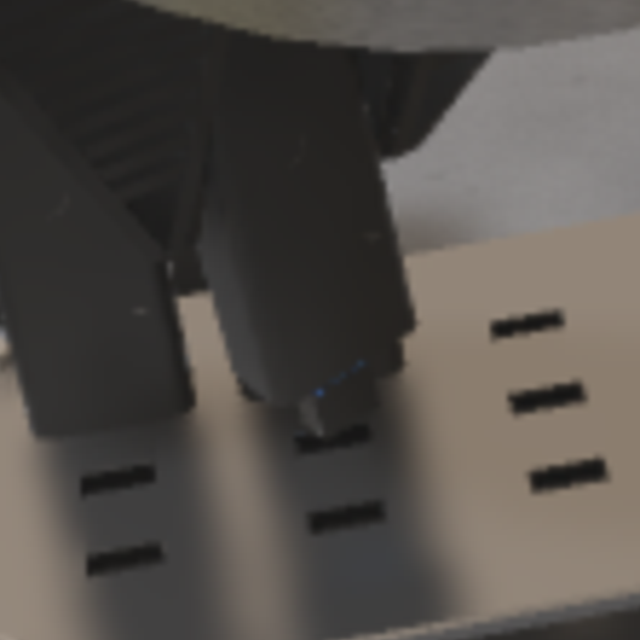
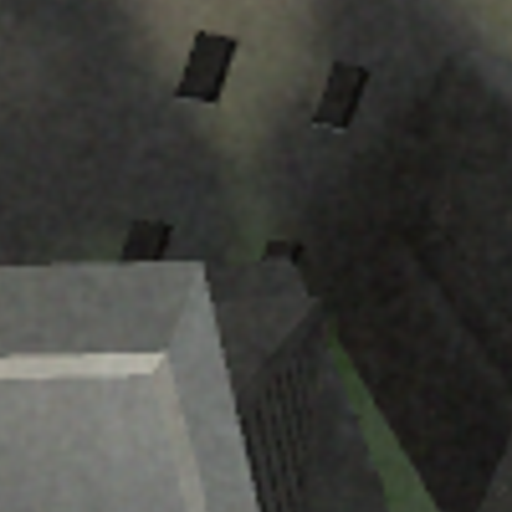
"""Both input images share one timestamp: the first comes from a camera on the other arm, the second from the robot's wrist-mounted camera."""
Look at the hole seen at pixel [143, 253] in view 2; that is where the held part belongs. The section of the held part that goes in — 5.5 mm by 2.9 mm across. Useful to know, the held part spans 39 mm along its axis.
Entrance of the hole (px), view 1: (347, 516)
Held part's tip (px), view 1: (342, 416)
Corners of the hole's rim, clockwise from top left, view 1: (308, 512), (381, 499), (386, 520), (312, 534)
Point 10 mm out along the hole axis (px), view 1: (325, 405)
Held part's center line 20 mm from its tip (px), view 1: (289, 208)
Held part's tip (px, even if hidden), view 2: (246, 299)
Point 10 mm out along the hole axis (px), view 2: (171, 315)
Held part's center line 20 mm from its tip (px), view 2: (285, 417)
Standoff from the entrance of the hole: 3.8 mm
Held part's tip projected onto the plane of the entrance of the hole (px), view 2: (234, 276)
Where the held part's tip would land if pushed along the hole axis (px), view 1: (350, 458)

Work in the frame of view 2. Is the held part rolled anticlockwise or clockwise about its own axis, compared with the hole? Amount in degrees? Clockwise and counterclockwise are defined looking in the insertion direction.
Anticlockwise, 28.3°

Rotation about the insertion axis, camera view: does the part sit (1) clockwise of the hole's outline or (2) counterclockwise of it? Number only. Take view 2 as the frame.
2

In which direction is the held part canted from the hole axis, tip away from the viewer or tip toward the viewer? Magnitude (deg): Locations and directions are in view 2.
Away, 7.4°

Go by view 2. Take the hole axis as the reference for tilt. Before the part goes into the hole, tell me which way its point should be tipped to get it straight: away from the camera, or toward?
Toward

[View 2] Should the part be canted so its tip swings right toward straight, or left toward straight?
Left

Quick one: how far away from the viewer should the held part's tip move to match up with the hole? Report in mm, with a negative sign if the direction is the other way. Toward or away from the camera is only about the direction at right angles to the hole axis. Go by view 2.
-6.1

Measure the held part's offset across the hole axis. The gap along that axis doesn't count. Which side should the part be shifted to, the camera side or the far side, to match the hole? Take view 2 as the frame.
The camera side, 6.1 mm.

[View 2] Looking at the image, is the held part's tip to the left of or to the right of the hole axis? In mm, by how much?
Right, 5.9 mm

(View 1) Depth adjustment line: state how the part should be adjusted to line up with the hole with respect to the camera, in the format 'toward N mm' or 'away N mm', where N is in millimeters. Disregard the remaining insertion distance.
toward 8.4 mm

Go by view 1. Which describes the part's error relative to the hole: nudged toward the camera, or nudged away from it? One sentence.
It's nudged away from the camera.

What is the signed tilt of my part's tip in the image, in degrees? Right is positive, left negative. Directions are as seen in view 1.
2.9°

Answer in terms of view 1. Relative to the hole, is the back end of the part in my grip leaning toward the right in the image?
No
